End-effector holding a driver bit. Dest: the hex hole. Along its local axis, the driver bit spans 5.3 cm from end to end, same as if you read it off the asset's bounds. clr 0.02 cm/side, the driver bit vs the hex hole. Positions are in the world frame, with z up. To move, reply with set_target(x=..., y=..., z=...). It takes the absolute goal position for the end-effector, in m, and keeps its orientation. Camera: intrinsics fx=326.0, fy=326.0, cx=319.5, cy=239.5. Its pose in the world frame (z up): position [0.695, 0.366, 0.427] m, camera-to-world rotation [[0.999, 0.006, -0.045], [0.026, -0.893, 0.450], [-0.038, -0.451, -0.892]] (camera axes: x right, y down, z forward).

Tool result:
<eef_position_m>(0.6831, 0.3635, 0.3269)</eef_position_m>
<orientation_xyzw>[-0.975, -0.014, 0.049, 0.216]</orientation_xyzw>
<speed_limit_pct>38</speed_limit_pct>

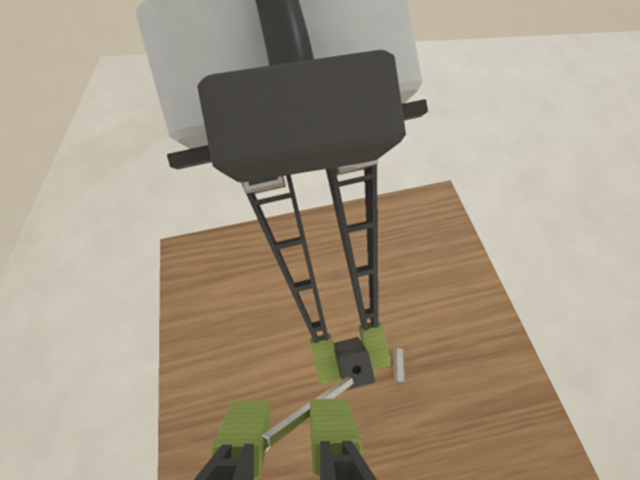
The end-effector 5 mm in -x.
set_target(x=0.6781, y=0.3635, z=0.3269)
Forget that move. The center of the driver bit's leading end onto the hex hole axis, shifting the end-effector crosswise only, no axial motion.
set_target(x=0.6894, y=0.3607, z=0.3249)
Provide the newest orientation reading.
[-0.975, -0.014, 0.049, 0.216]
